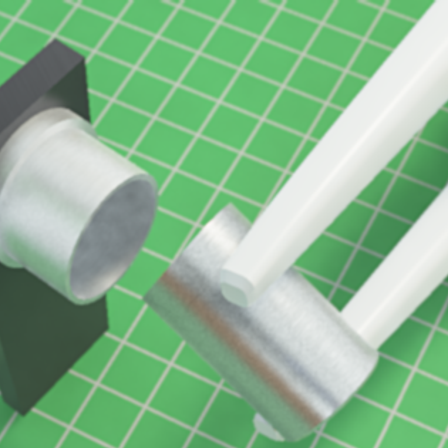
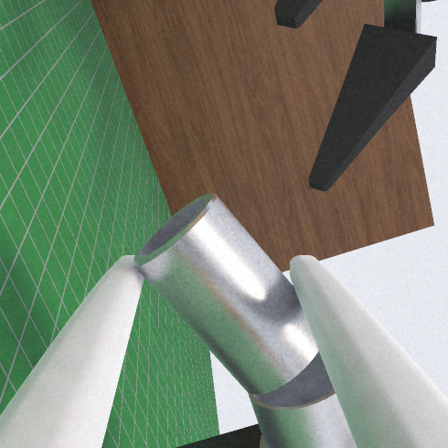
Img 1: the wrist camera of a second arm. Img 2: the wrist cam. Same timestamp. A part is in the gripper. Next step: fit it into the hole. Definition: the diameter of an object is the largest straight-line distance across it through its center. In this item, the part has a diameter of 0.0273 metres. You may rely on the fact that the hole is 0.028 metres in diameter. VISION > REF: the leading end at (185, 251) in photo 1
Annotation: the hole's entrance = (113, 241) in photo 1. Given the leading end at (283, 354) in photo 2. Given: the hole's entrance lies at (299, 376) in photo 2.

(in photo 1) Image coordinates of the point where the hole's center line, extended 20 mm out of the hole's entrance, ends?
(187, 292)
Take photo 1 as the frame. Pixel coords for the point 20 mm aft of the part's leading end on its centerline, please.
(251, 318)
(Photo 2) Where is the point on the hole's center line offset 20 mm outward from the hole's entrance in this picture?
(279, 313)
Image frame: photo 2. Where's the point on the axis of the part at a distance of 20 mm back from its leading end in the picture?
(235, 299)
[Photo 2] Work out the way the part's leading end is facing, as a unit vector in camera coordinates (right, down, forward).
[0.64, 0.75, 0.18]
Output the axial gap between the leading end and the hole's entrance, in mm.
12.6
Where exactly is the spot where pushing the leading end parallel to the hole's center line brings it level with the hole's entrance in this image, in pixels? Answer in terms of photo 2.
(296, 395)
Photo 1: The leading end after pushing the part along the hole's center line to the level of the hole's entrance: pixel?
(140, 221)
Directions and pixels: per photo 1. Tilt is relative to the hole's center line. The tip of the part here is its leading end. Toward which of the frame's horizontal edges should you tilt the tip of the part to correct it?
Toward the bottom edge
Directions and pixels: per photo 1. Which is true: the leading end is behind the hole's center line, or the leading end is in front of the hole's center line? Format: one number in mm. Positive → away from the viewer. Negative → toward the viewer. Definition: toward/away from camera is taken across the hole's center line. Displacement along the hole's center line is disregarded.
6.3
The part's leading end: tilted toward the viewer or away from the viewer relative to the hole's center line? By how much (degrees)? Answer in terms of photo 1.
19.0° toward
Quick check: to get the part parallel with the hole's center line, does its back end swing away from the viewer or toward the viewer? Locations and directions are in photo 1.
toward
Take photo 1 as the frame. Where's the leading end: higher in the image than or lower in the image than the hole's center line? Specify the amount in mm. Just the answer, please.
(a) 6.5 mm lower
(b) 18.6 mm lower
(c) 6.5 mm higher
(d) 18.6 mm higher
c
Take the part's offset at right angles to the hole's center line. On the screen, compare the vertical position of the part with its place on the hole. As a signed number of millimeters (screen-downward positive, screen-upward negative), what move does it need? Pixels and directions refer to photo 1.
+6.5 mm
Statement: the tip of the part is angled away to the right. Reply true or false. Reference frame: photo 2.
true
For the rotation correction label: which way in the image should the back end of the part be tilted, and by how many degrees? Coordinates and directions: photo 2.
Right, 21.6°
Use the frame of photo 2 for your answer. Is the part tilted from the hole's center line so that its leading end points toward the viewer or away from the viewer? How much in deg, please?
0.0°
